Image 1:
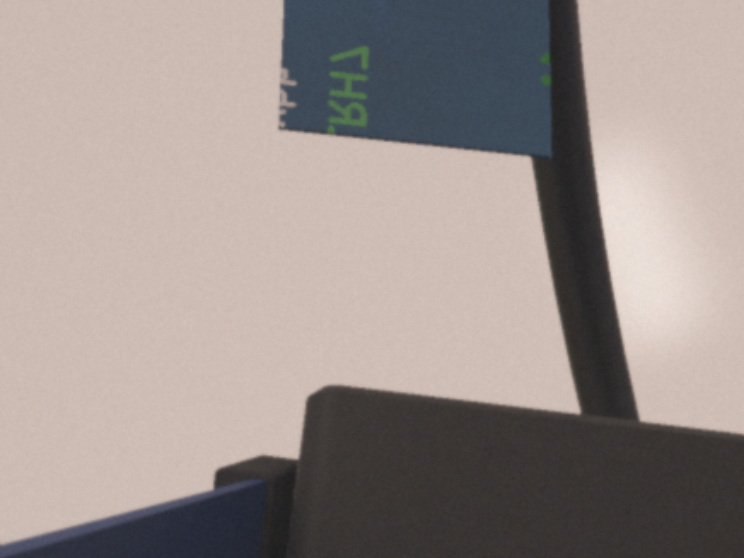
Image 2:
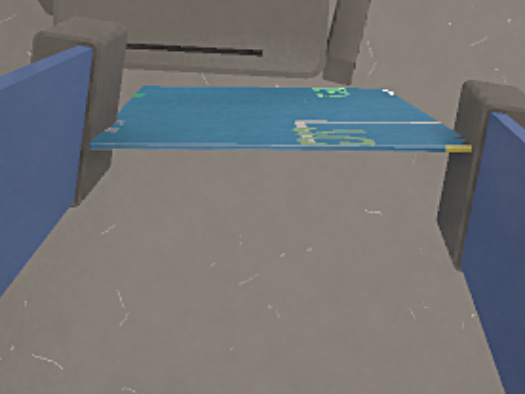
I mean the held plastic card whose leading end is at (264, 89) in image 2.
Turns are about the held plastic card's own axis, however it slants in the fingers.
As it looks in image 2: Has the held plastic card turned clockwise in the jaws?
No

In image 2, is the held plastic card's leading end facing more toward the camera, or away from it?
Away

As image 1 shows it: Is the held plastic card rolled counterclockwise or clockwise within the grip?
Clockwise

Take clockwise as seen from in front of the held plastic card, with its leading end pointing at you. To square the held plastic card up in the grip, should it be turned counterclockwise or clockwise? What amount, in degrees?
8° counterclockwise

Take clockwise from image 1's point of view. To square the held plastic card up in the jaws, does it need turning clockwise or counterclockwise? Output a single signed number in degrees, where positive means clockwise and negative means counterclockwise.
-8
